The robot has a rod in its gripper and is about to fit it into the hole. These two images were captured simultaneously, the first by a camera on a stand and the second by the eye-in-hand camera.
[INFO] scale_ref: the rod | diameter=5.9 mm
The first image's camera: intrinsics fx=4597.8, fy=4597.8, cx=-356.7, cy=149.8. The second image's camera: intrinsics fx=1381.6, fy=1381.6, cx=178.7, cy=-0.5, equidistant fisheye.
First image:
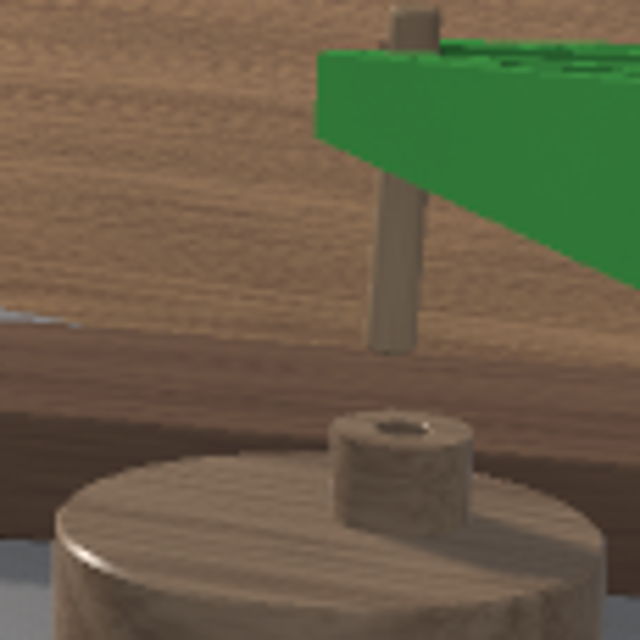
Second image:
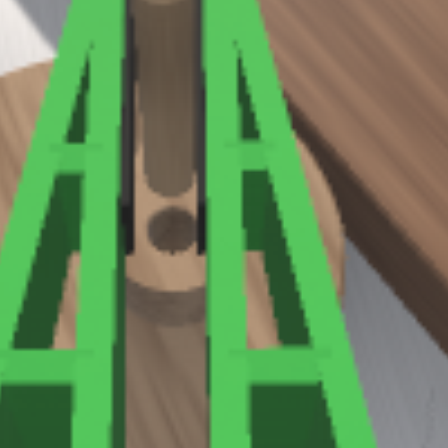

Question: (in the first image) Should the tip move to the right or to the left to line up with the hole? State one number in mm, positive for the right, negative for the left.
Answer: +1.9
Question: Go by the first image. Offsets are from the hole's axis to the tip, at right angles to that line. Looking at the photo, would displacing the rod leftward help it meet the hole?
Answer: No
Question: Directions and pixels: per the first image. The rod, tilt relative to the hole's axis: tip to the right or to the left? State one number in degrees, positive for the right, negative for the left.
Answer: -2
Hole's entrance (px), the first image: x=402, y=428
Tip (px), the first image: x=389, y=349
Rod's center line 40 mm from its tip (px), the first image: x=415, y=9
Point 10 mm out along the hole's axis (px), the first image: x=406, y=344
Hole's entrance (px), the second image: x=172, y=230
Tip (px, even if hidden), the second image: x=170, y=176
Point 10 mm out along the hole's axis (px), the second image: x=171, y=190
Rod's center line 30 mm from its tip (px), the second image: x=165, y=35
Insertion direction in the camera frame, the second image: [0.01, 0.60, 0.80]
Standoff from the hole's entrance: 8.9 mm
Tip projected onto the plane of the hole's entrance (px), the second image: x=171, y=213
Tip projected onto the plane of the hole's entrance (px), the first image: x=386, y=424
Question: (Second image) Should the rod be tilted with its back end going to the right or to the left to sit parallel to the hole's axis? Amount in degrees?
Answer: 0°
